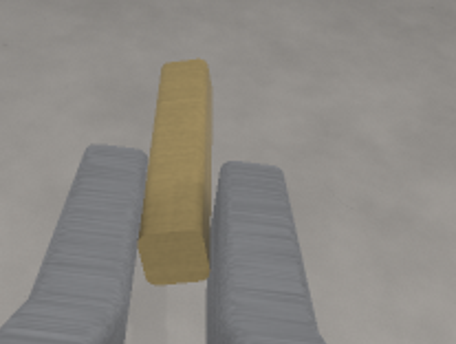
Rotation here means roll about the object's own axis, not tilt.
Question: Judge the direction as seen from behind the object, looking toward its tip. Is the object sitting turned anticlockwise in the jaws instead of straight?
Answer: Yes

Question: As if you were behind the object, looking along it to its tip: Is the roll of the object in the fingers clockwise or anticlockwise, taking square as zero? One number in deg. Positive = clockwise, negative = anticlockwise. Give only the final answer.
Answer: -16

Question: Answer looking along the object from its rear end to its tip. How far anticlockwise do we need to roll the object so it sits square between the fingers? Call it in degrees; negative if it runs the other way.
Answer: -16

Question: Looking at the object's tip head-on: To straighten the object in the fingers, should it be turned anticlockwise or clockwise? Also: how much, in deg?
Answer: Anticlockwise, 16°
